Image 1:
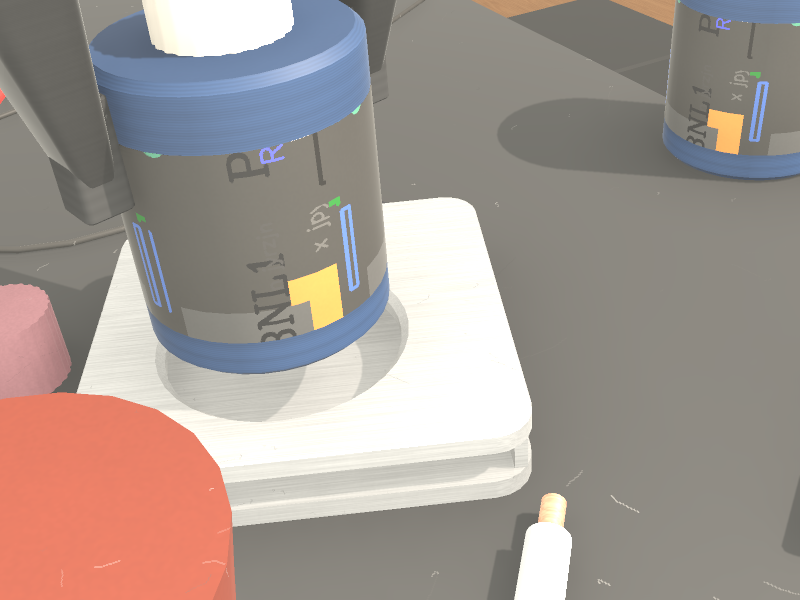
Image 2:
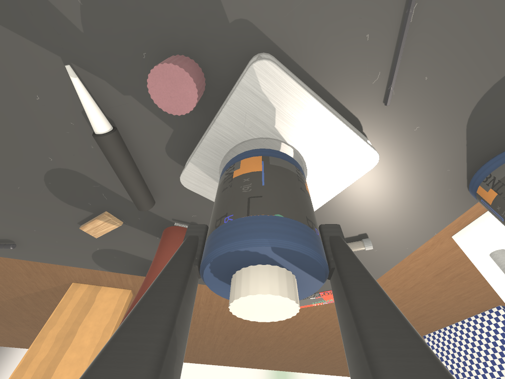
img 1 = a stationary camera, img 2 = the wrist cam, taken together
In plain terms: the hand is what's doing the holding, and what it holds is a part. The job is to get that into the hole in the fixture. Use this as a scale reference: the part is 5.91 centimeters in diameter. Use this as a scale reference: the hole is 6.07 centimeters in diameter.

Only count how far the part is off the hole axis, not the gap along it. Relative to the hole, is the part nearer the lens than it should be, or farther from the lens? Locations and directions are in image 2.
Nearer
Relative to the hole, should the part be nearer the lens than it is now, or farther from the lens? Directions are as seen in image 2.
Farther
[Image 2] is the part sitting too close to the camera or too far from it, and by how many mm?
too close to the camera, 1.5 mm
